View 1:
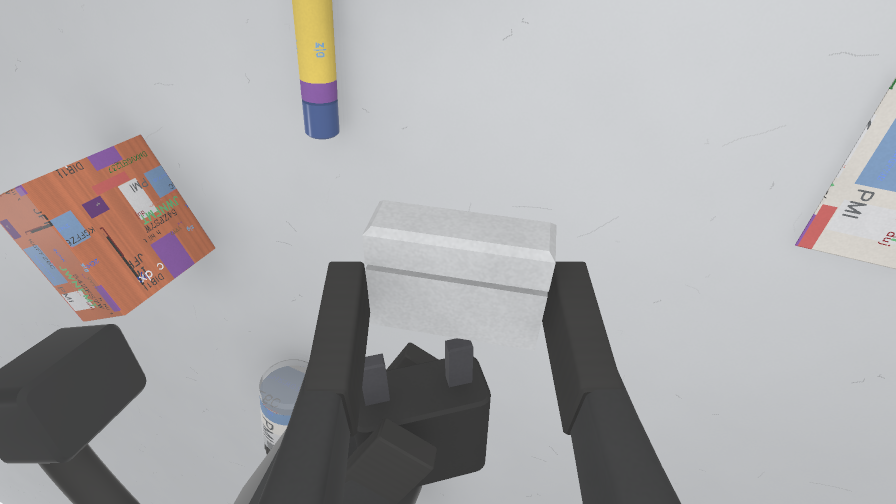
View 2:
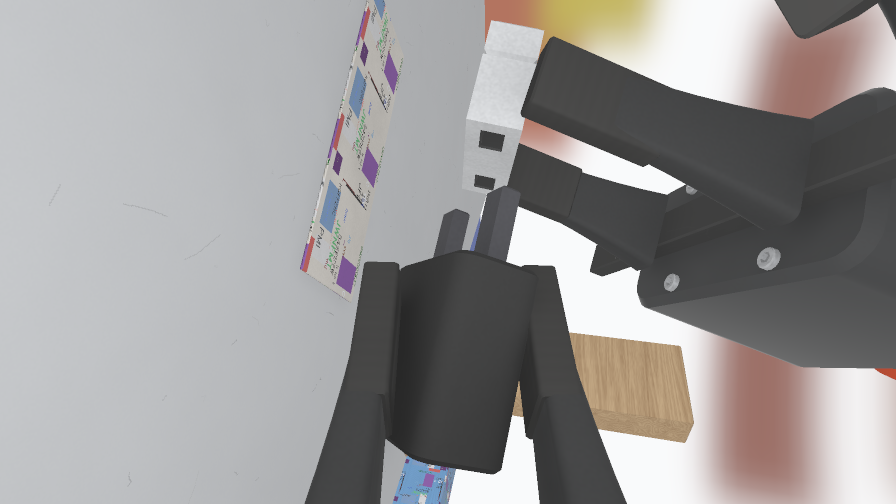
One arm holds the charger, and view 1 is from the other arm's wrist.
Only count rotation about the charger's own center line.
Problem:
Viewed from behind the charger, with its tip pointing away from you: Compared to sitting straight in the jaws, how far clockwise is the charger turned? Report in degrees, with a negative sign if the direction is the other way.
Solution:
22
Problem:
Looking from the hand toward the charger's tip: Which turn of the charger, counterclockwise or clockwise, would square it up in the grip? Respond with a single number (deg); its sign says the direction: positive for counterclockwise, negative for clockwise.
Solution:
22
